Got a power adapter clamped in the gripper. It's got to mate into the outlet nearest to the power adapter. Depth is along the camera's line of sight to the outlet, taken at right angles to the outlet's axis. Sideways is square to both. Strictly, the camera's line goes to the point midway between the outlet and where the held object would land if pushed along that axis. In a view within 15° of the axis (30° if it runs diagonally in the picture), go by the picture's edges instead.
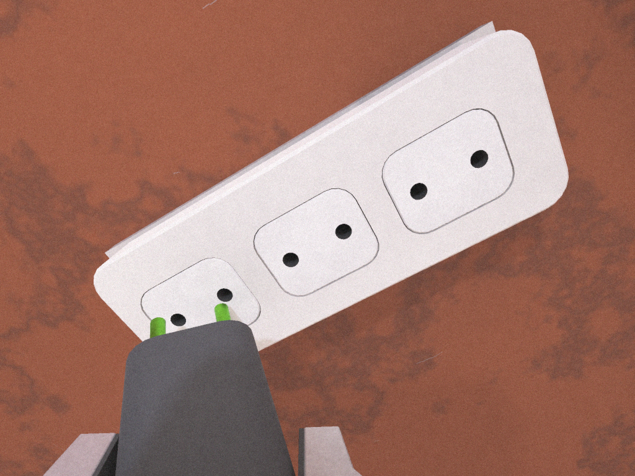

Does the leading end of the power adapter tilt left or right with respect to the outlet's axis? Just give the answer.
Left
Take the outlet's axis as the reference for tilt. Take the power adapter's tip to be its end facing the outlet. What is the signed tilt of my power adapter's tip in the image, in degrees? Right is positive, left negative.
-22°
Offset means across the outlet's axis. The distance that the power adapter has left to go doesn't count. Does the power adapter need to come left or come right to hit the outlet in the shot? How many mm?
Right, 2 mm
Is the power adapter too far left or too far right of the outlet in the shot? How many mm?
Left, 2 mm
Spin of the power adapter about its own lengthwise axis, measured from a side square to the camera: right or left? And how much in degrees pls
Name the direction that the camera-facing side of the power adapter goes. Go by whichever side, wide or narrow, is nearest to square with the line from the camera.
4 degrees left
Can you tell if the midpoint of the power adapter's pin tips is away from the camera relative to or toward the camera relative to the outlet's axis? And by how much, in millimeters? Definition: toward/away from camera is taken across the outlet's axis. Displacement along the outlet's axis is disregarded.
0 mm
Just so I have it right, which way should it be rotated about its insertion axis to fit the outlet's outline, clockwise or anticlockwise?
Anticlockwise
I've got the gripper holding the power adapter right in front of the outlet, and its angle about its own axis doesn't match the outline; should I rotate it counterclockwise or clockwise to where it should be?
Rotate it 30° counterclockwise.
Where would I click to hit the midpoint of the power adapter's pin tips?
(190, 314)
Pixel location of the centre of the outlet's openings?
(201, 307)
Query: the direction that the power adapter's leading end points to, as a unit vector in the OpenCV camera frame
[-0.36, -0.50, 0.79]
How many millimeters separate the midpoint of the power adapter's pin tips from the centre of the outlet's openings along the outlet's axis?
5 mm
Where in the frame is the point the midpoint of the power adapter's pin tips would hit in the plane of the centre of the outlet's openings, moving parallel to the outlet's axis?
(195, 305)
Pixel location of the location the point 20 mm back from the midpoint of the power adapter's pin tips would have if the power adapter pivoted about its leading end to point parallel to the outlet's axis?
(166, 358)
